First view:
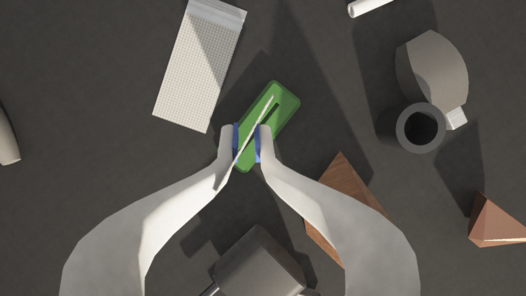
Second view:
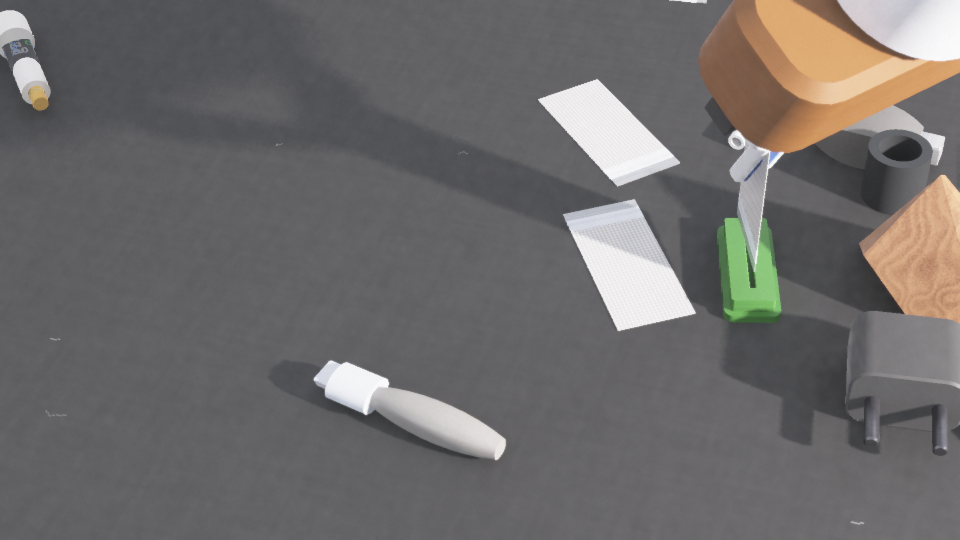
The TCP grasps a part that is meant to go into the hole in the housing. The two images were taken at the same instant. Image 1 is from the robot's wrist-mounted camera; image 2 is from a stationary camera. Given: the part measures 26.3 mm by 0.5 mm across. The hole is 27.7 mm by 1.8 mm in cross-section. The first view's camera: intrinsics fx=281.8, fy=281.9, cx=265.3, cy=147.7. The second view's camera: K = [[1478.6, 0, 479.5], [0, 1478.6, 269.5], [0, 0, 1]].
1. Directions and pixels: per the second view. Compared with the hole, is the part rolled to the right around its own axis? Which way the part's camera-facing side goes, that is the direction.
Yes
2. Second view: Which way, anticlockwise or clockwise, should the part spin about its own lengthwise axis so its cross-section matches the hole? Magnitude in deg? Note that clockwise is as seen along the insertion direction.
8° clockwise
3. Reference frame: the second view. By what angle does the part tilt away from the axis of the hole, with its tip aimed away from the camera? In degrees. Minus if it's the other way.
5
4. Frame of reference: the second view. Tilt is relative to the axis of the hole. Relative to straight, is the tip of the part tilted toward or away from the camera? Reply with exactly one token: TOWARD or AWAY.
AWAY
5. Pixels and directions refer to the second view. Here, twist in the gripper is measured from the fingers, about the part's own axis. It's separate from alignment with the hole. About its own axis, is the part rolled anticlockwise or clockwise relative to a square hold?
Clockwise
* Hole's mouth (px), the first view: [258, 127]
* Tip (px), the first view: [256, 124]
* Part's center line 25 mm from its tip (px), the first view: [253, 130]
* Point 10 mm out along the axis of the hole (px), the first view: [259, 128]
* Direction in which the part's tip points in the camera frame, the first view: [0.02, -0.17, 0.99]
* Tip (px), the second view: [745, 242]
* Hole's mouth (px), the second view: [749, 258]
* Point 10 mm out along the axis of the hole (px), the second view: [752, 235]
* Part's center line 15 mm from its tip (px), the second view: [749, 209]
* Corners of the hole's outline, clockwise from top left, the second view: [744, 230], [749, 230], [755, 287], [749, 287]
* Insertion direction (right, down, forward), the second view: [0.04, 0.73, 0.68]
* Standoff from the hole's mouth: 6.4 mm
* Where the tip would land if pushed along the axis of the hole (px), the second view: [744, 256]
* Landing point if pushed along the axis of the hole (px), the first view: [256, 123]
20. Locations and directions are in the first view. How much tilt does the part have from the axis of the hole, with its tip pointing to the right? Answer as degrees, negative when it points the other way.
3
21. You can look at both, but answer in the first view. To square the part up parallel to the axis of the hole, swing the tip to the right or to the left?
Left
